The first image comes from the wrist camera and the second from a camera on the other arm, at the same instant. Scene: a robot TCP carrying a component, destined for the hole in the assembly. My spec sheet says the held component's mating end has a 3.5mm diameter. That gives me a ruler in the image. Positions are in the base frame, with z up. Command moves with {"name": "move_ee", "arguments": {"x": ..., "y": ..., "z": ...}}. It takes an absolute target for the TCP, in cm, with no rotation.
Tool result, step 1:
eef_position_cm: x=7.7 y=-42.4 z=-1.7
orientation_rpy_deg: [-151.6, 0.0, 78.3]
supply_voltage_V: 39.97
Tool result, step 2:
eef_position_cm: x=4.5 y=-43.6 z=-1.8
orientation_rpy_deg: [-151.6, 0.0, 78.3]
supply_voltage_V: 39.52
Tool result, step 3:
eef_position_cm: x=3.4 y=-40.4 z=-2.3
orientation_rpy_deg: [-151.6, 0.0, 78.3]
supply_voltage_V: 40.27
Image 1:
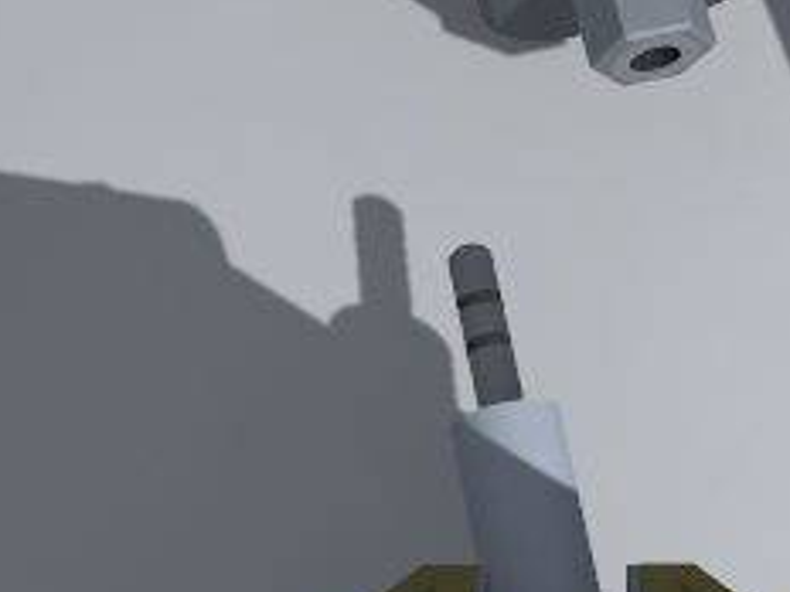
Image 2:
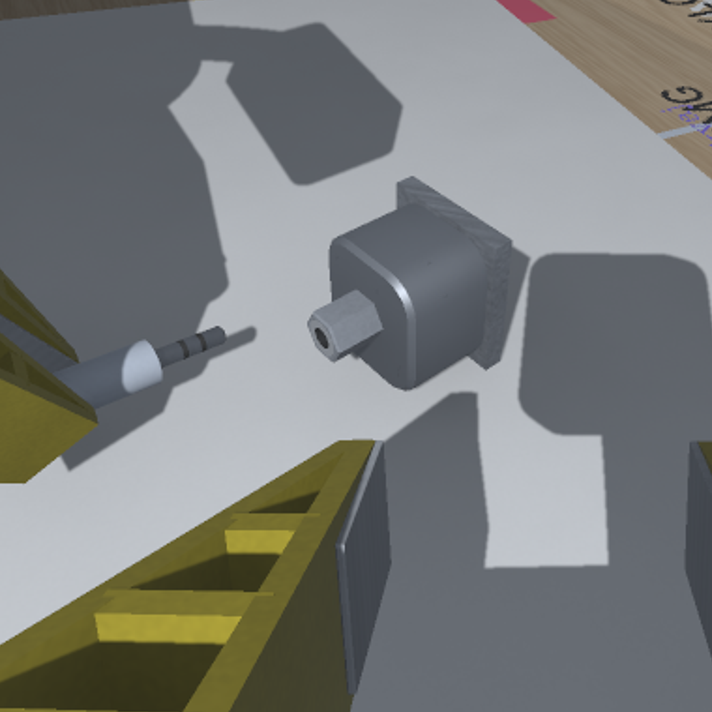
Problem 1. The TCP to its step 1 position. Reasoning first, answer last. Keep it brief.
Now at x=3.4 y=-40.4 z=-2.3
Move by x=4.3 y=-2.0 z=0.6
x: 3.4 + 4.3 = 7.7
y: -40.4 - 2.0 = -42.4
z: -2.3 + 0.6 = -1.7
=> {"name": "move_ee", "arguments": {"x": 7.7, "y": -42.4, "z": -1.7}}
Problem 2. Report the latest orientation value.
[-151.6, 0.0, 78.3]
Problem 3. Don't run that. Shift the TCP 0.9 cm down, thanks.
{"name": "move_ee", "arguments": {"x": 3.4, "y": -40.4, "z": -3.2}}
